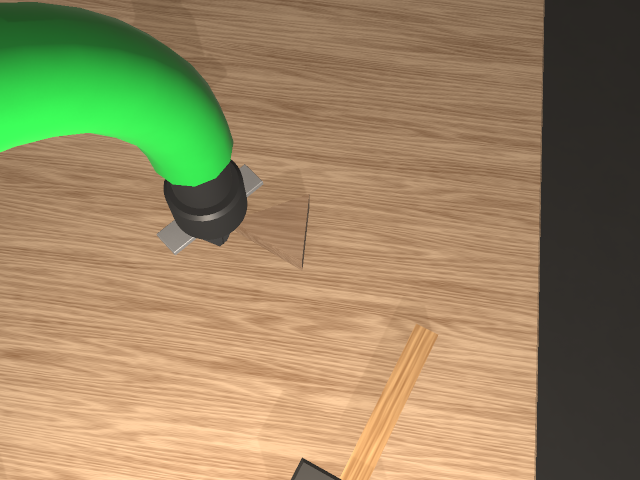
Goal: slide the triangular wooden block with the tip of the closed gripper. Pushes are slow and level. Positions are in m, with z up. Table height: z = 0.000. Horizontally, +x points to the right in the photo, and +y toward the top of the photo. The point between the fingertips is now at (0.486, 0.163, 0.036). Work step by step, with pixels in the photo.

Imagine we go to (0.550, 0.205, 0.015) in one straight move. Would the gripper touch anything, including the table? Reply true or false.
Path of the gripper's tip: (221, 242) to (293, 211)
Height above the table: 0.036 m to 0.015 m
After 0.043 m, a finger hits the triangular wooden block at (258, 224).
Answer: true
